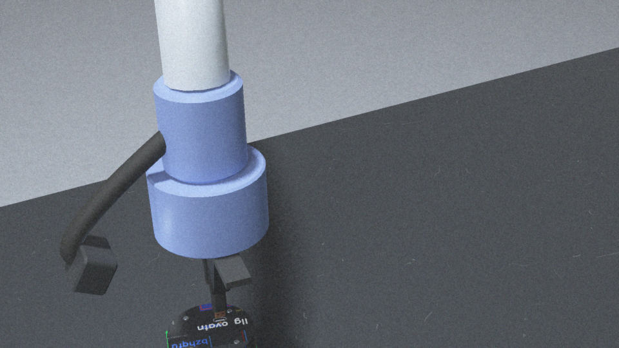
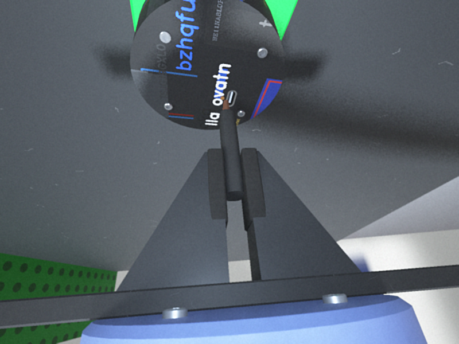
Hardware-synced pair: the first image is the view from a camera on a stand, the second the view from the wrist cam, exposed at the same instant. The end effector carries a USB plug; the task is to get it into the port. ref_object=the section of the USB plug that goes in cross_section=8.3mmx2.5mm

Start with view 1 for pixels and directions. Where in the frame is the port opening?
x=219, y=319
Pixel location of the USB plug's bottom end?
x=220, y=316
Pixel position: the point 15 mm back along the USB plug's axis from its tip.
x=218, y=300
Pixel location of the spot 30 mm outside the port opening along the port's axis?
x=216, y=287
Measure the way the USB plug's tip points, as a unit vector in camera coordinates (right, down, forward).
[0.02, 0.87, 0.49]
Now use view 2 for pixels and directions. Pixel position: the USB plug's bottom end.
x=225, y=106
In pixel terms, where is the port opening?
x=230, y=98
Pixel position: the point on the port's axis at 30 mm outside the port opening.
x=236, y=149
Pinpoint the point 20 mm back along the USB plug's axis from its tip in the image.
x=229, y=140
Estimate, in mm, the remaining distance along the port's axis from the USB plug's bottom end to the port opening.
5 mm
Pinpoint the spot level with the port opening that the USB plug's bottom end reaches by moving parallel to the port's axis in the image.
x=225, y=98
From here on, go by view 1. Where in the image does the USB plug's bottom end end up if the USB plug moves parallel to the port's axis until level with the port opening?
x=220, y=321
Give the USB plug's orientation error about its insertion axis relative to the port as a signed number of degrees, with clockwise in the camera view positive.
-8°
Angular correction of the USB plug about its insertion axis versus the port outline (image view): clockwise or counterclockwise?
clockwise
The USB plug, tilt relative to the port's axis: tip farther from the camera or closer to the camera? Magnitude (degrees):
0 degrees
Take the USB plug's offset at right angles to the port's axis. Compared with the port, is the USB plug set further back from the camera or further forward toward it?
Further forward
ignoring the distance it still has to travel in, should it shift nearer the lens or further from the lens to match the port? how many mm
further from the lens, 3 mm
